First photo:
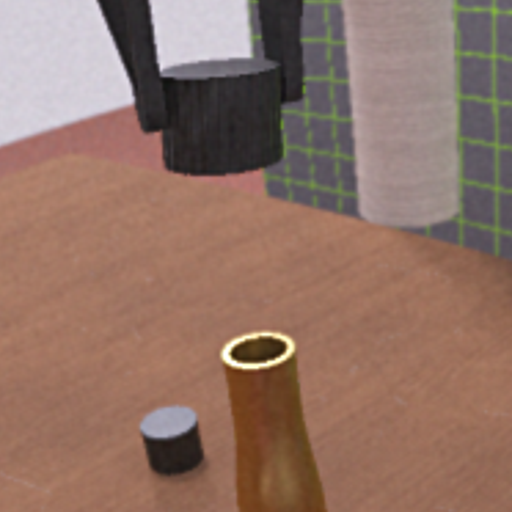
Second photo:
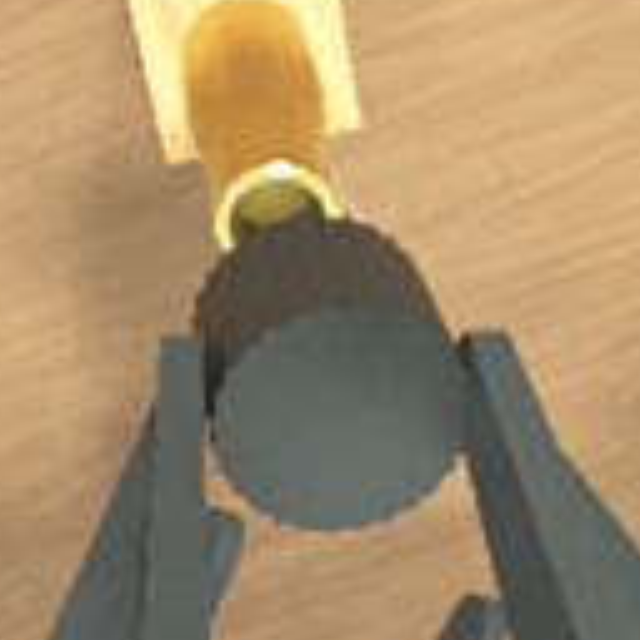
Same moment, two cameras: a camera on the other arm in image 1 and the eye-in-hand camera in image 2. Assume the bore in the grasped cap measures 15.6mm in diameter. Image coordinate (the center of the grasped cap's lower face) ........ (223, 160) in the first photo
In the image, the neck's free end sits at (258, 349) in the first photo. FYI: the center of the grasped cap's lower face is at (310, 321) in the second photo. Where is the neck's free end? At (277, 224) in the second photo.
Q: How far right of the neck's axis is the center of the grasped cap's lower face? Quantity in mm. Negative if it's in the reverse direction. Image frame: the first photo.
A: -1.8
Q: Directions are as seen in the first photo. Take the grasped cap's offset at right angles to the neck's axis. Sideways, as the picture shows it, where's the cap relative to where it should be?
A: Too far left
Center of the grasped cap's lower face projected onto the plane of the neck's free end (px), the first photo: (246, 334)
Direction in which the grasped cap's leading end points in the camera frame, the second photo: [-0.12, -0.40, 0.91]
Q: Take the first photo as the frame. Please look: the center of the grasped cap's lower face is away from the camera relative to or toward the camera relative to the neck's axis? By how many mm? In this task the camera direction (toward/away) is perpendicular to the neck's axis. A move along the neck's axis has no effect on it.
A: 7.0 mm away
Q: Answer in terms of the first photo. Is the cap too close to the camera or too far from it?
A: Too far
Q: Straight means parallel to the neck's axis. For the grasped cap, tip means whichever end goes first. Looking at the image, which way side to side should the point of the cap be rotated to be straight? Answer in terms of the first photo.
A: Right
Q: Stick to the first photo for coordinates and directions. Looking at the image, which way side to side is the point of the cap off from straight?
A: Left
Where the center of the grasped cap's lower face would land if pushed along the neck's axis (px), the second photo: (278, 165)
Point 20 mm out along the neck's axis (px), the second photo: (294, 310)
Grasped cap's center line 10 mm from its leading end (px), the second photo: (329, 378)
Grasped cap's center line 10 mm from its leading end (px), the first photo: (220, 105)
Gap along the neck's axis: 35.2 mm
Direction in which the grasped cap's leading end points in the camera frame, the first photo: [-0.01, 0.85, 0.52]
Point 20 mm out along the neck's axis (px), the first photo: (245, 250)
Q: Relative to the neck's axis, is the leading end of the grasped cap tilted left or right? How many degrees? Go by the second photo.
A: 3.2 degrees left
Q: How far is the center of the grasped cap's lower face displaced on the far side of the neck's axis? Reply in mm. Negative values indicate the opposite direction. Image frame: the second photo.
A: -7.1
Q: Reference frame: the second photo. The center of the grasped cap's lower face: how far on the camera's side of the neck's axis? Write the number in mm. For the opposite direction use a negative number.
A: 7.1
